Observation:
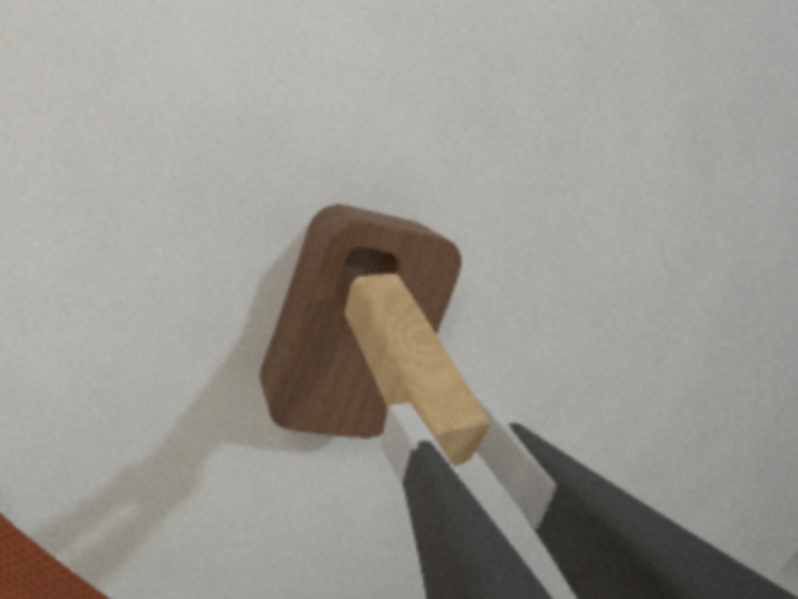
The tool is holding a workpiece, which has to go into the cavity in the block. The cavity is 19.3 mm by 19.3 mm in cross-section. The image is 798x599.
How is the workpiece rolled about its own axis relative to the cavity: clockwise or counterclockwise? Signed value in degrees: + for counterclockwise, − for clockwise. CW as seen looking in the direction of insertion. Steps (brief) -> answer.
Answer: Across its tip, its midline runs from (349, 297) to (393, 294)
Matched to the cavity, that would run from (351, 293) to (391, 298)
So it's rolled about 14° counterclockwise
So: 14

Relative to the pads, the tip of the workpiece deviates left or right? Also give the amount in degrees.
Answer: Left, 2°

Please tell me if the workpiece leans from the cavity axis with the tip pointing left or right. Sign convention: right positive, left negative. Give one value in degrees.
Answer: -2

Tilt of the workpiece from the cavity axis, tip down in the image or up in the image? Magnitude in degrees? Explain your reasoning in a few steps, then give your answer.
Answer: Tip at (371, 296)
50 mm back along its center line: (433, 411)
If it were straight, that would be at (441, 371)
The difference has a component of 44.4 px down in the image
At about 3.59 px/mm, that's 44.4 / 3.59 = 12.4 mm
Its rear end leans asin(12.4 / 50) = 14° that way, so its tip points up in the image
So: Up, 14°

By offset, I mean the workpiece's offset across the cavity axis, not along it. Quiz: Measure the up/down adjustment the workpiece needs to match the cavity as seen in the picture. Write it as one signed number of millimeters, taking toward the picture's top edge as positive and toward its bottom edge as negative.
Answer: +1.6 mm

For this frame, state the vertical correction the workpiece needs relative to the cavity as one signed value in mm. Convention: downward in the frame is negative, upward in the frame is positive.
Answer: +1.6 mm

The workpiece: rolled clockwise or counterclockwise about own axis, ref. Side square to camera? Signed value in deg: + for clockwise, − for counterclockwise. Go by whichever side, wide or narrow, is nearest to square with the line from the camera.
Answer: 34
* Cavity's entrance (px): (368, 278)
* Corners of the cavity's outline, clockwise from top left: (351, 246), (402, 256), (383, 309), (333, 300)
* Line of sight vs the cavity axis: 29°
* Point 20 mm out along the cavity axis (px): (390, 301)
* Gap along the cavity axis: 11.1 mm
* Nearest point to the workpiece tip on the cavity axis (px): (380, 290)
